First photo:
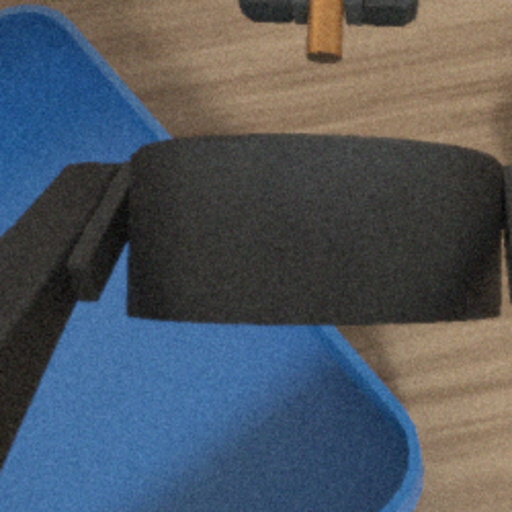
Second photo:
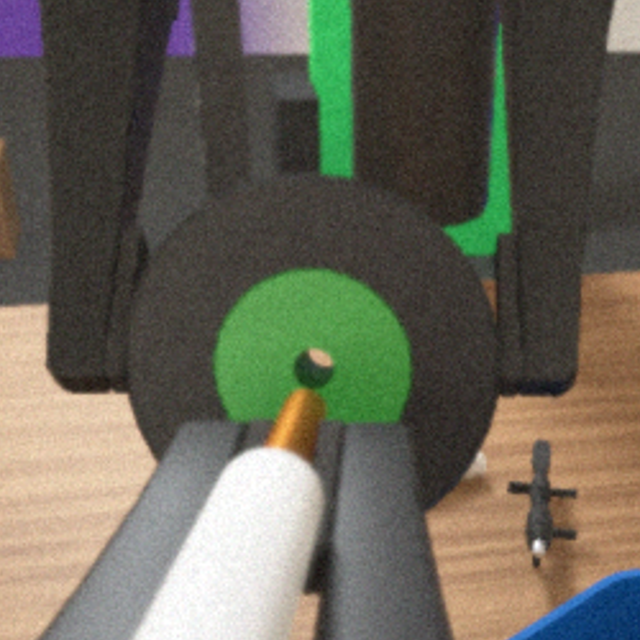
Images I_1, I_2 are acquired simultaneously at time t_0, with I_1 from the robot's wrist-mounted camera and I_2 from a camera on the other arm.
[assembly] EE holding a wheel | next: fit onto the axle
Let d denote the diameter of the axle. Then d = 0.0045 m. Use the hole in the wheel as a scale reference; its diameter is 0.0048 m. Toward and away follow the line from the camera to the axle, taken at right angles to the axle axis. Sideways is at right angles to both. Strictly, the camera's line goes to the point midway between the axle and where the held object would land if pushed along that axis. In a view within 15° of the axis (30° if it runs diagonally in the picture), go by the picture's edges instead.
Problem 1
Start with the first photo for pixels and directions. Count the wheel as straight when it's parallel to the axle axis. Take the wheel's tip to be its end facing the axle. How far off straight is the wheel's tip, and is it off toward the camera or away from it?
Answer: 6°, toward the camera

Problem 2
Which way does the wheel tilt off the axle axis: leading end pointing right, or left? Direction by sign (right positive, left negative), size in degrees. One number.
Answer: -2

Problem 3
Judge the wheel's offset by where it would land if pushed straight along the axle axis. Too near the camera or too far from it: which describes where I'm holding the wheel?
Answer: Too near the camera.

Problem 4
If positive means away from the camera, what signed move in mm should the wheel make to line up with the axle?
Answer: +1 mm
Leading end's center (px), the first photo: [322, 159]
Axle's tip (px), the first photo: [323, 57]
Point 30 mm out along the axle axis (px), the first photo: [312, 294]
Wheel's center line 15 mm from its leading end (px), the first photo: [320, 280]
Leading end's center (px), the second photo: [313, 369]
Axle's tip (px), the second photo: [305, 409]
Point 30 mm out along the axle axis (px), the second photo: [330, 344]
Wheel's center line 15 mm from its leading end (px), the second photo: [323, 352]
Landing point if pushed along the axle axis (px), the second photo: [300, 401]
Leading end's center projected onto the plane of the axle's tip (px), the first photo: [327, 55]

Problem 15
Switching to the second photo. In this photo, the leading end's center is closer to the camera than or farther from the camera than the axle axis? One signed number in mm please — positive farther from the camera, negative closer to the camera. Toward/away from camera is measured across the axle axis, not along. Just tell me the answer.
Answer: -1

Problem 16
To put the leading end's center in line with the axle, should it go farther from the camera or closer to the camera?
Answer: Farther
